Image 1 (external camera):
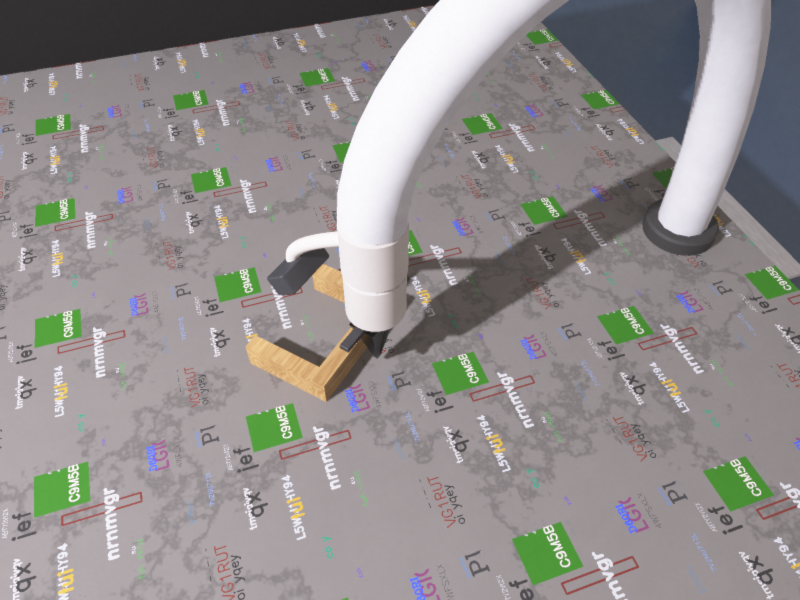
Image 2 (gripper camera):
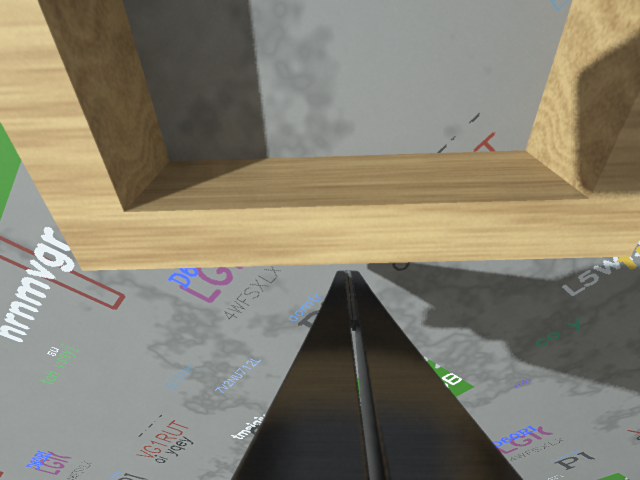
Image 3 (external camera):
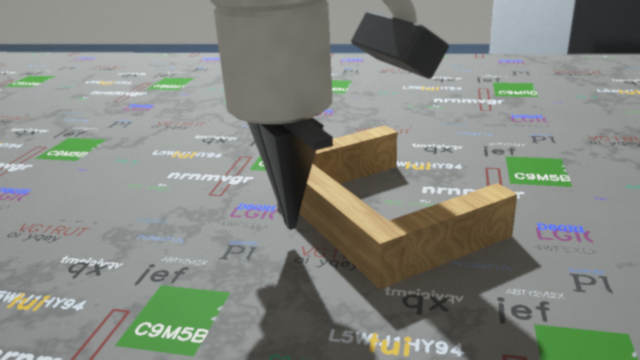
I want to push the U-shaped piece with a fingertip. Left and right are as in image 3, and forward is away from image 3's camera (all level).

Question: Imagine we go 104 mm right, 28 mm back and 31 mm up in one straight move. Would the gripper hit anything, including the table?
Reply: Yes
